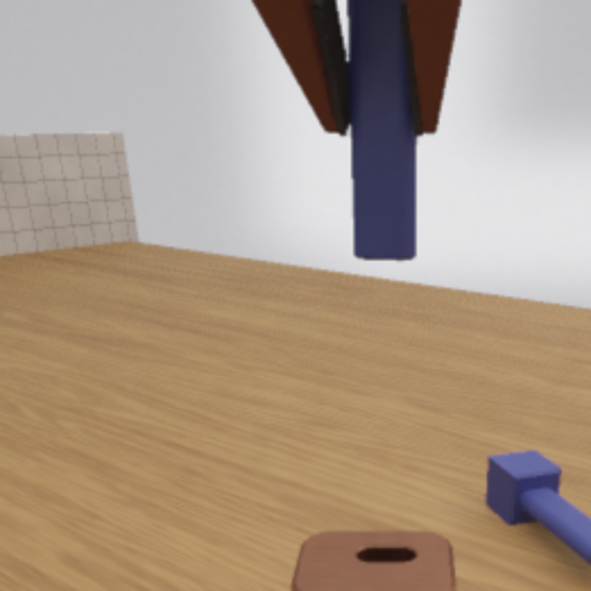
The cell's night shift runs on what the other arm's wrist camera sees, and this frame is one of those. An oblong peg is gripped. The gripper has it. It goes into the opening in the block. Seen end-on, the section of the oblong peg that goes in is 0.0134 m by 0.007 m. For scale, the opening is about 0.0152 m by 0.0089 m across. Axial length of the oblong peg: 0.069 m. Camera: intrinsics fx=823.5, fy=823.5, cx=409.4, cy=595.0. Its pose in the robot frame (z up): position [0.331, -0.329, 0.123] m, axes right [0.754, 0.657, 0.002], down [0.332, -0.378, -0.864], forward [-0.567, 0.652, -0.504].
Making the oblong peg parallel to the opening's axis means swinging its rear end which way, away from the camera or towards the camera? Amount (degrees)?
0 degrees
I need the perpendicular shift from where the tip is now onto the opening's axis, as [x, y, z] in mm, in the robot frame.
[-0.6, -0.3, 0.0]
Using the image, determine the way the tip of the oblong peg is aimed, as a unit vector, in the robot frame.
[0.00, 0.00, -1.00]
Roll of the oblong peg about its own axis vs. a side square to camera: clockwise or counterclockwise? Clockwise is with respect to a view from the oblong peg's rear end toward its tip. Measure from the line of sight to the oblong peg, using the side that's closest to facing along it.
Clockwise
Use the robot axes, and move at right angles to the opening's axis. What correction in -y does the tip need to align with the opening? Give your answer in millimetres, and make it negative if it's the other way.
+0.3
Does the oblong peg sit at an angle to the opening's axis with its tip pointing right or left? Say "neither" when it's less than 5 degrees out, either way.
neither
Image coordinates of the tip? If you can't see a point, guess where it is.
[385, 258]
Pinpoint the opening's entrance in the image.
[386, 553]
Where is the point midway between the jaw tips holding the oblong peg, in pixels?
[384, 119]
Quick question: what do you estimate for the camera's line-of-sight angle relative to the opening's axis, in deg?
63 degrees
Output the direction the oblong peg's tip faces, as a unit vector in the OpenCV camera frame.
[0.00, 0.86, 0.50]
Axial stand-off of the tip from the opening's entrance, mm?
70.3 mm
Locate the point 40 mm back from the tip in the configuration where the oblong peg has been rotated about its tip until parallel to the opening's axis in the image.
[382, 29]
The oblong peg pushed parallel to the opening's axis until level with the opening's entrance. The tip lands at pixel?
[388, 553]
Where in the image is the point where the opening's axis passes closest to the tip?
[382, 258]
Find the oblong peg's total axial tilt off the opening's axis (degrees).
0 degrees
